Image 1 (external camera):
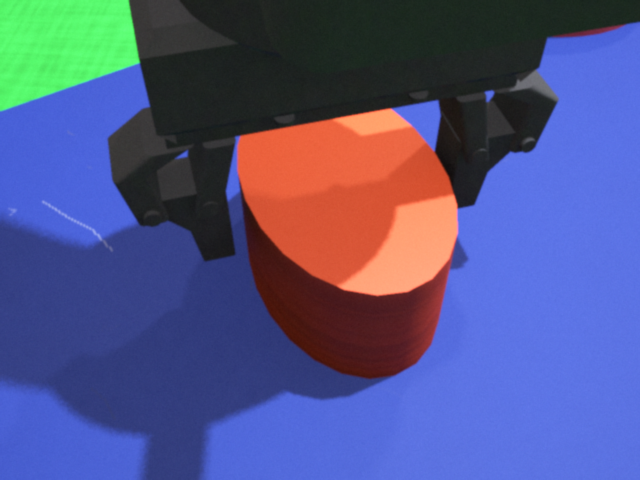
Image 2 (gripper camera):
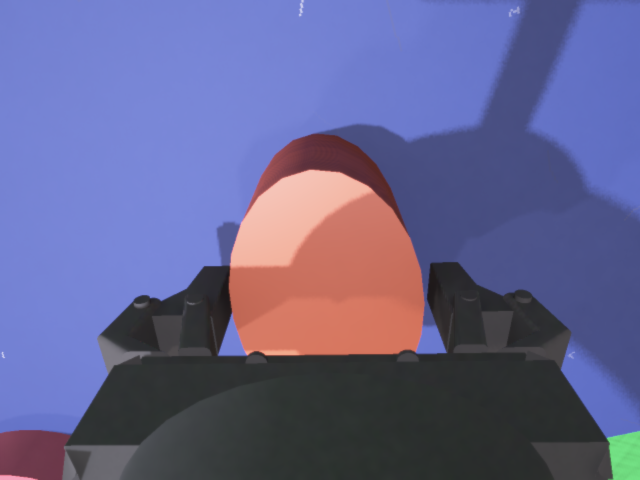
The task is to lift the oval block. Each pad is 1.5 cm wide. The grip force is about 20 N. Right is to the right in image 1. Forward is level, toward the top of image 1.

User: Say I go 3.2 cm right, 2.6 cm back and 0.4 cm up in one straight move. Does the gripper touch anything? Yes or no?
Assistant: Yes
